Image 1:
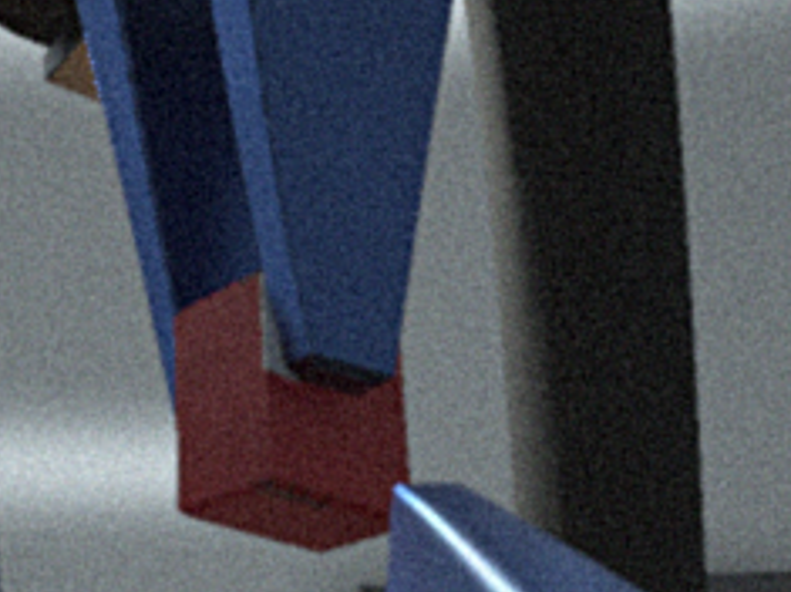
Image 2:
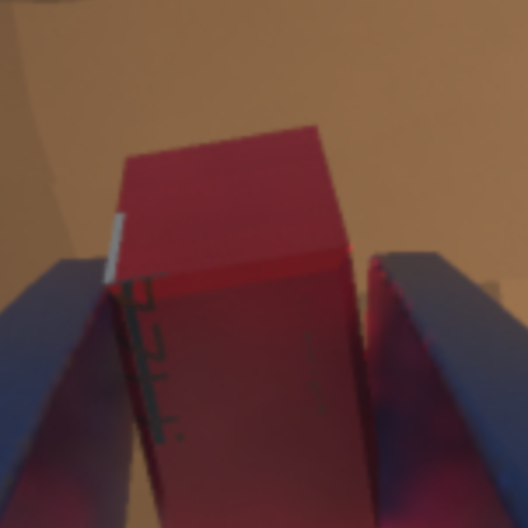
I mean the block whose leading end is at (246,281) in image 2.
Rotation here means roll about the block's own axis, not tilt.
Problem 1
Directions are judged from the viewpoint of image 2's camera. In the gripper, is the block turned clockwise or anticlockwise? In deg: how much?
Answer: Anticlockwise, 8°
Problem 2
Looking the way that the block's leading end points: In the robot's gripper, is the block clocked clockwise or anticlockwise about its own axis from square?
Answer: Anticlockwise
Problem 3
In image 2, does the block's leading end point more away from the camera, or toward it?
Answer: Away
